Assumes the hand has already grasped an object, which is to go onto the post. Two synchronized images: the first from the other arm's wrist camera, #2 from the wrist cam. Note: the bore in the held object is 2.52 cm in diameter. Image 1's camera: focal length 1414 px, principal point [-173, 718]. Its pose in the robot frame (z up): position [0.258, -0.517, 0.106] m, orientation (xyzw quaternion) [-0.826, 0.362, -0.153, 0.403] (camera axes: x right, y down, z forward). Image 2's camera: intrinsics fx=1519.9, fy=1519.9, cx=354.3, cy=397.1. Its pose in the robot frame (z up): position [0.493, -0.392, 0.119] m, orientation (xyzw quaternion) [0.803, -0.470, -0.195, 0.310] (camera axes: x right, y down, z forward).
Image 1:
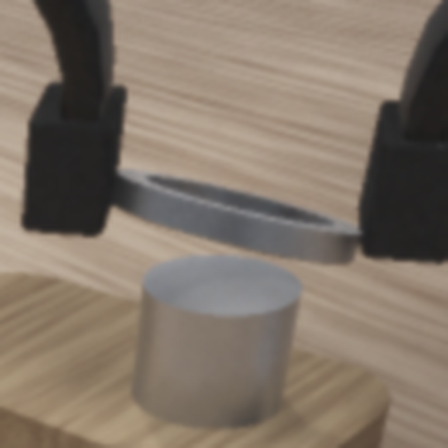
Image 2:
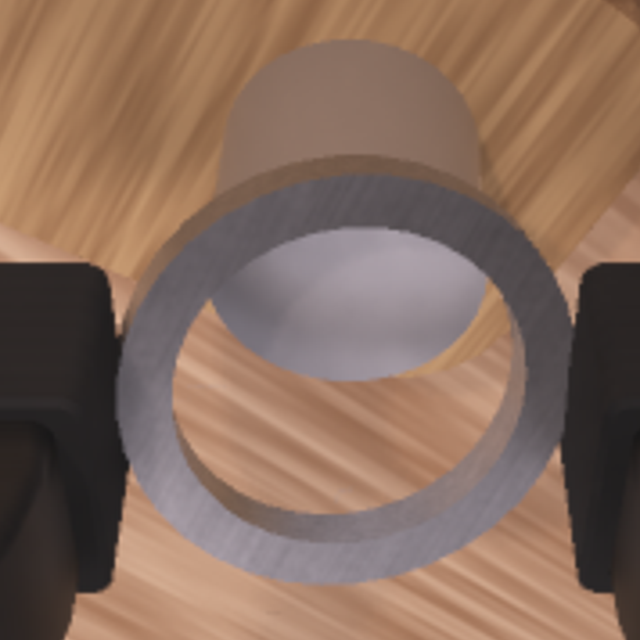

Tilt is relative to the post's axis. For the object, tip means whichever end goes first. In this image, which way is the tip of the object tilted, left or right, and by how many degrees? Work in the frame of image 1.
Left, 10 degrees
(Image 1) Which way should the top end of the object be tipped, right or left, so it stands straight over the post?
It should be tipped left.
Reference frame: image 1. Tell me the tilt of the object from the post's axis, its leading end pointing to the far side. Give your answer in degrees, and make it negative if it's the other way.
-14
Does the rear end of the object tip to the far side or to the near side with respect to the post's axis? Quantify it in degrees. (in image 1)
Far side, 14°
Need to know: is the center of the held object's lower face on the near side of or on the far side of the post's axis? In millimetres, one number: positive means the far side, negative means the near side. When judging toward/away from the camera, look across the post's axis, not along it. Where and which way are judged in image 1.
-2
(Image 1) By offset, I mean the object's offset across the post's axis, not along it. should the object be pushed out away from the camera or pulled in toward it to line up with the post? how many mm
pushed out away from the camera, 2 mm
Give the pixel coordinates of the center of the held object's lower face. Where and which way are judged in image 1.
[229, 231]
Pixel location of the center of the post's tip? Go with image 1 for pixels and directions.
[221, 283]
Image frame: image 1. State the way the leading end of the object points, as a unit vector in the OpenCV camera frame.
[-0.20, 0.86, 0.46]
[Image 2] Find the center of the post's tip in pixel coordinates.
[345, 276]
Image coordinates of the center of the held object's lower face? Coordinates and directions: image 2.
[342, 368]
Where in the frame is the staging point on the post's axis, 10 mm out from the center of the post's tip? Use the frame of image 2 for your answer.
[341, 365]
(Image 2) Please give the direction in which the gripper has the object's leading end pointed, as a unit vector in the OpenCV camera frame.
[-0.16, -0.48, 0.86]
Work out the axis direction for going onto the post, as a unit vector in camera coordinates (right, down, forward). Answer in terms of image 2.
[0.02, -0.68, 0.73]
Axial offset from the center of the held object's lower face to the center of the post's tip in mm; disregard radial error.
8 mm
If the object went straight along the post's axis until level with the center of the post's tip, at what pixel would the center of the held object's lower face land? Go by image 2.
[345, 298]
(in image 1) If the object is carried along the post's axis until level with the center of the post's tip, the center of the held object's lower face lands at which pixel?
[220, 289]
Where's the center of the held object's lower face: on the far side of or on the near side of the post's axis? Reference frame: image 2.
Far side
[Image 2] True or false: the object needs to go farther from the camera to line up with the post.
False
